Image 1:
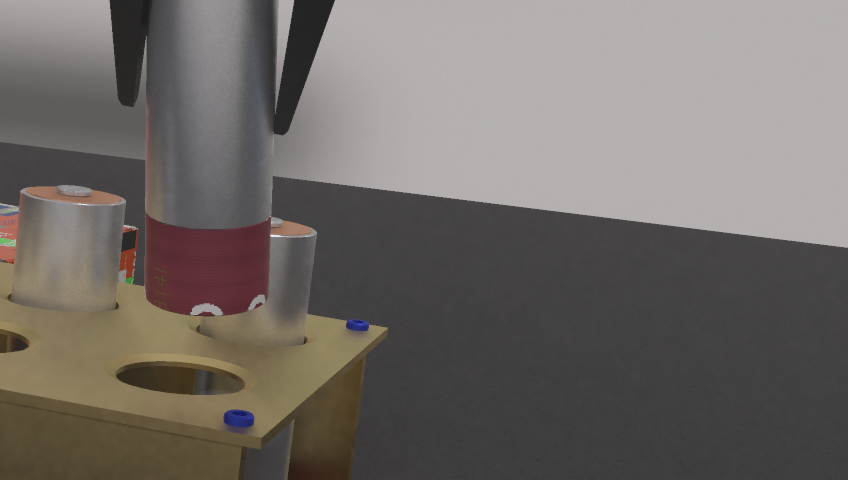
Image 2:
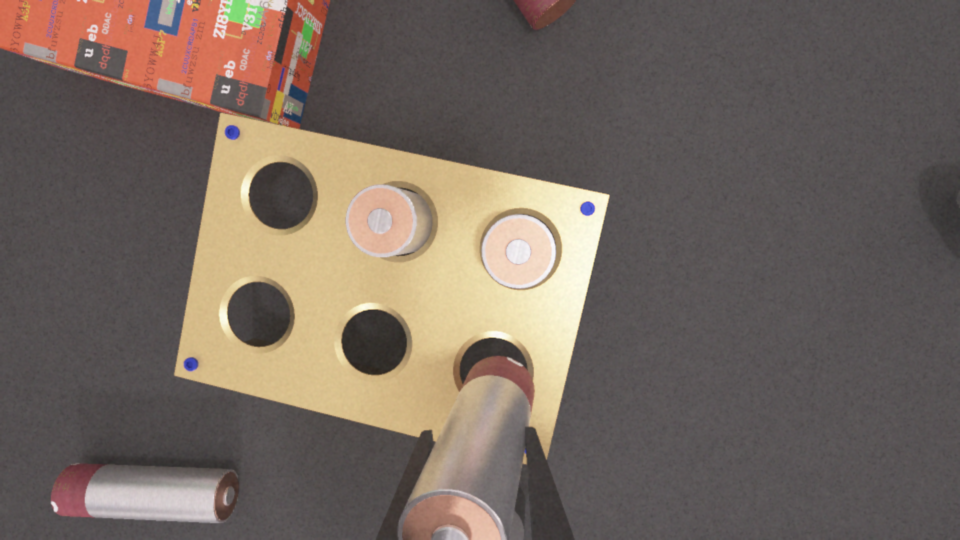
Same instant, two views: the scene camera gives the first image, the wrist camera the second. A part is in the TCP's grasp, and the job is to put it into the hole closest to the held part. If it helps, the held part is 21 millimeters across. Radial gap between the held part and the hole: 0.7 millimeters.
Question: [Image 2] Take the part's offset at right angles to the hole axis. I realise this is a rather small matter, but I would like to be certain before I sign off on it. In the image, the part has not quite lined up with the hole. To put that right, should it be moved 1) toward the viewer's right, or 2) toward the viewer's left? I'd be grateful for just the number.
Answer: 2
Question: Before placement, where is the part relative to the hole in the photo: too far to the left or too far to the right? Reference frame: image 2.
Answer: It's too far to the right.
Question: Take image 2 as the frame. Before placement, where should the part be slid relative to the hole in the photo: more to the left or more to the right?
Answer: It should be slid more to the left.
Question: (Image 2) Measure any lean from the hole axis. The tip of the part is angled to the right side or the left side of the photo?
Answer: It is angled to the right side.
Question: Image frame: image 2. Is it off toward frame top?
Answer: No
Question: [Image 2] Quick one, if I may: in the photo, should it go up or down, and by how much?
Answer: Up, 2 mm
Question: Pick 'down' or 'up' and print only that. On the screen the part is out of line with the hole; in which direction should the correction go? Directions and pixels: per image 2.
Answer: up
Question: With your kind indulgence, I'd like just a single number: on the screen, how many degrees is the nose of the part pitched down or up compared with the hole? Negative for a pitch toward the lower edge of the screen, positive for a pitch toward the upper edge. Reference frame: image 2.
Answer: +8°
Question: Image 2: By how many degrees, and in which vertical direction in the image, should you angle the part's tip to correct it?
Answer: 8° down
